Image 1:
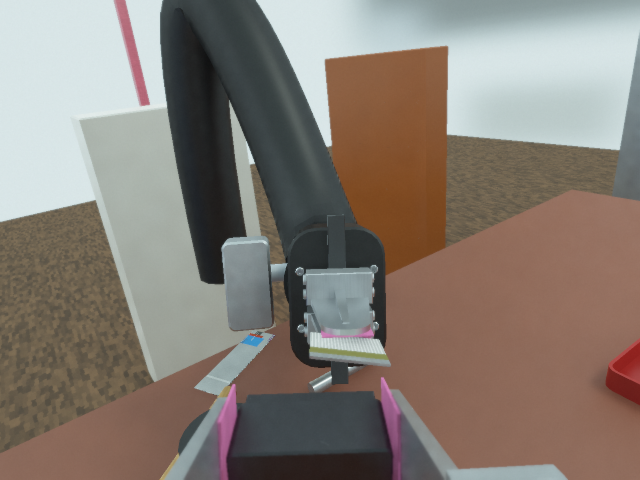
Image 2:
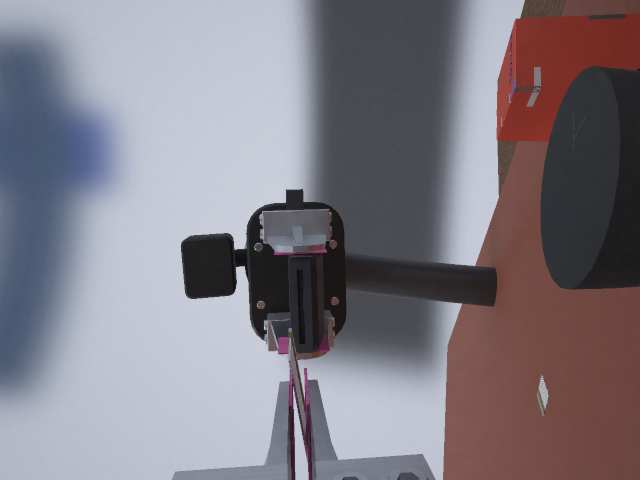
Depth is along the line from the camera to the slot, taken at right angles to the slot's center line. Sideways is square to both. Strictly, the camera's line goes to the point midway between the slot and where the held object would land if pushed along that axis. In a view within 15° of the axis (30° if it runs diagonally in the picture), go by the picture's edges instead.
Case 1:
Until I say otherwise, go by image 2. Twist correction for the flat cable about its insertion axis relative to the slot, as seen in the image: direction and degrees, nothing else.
clockwise 8°
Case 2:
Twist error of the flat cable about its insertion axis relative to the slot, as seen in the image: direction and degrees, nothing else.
counterclockwise 8°
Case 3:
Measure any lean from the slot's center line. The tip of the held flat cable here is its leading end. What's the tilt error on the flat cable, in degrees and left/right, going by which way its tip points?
10° left
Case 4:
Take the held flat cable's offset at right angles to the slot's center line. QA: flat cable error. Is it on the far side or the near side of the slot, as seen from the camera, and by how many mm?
Far side, 10 mm
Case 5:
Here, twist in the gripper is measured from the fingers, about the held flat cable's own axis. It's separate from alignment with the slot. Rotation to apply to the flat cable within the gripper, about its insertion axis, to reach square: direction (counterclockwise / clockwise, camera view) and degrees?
clockwise, 8°
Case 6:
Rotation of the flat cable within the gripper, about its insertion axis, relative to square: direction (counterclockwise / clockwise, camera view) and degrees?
counterclockwise, 8°
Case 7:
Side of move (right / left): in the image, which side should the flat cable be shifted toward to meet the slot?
Left
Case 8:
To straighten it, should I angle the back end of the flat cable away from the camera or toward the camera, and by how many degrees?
Away from the camera, 7 degrees
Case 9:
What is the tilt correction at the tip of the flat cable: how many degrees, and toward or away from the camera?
7° toward the camera
